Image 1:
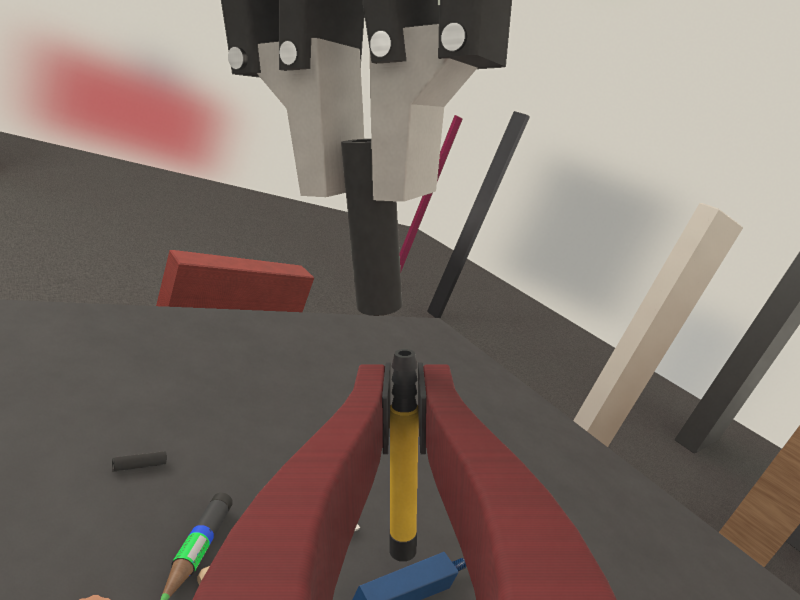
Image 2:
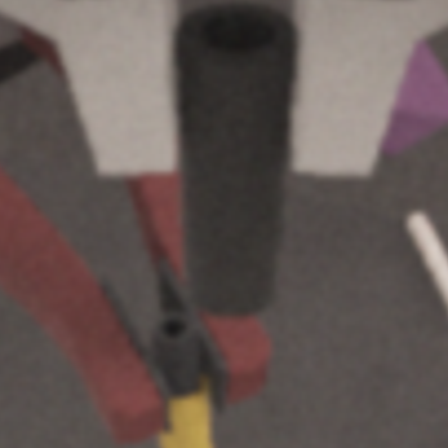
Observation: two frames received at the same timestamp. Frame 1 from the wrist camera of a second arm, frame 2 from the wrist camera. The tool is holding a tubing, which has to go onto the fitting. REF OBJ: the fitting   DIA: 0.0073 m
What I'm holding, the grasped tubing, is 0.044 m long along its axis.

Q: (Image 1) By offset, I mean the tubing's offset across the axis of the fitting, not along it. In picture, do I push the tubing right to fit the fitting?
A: Yes
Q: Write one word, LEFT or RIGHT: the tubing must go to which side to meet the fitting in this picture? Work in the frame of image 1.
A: RIGHT
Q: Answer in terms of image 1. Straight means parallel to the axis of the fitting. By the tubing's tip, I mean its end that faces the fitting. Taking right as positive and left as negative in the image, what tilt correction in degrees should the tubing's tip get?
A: -3°
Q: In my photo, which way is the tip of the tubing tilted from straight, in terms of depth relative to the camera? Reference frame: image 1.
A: Away from the camera
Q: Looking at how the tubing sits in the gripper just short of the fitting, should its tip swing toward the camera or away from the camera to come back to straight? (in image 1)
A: Its tip should swing 5° toward the camera.
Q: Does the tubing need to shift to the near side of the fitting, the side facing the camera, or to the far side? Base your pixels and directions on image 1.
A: near
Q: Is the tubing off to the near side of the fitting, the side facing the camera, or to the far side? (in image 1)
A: far
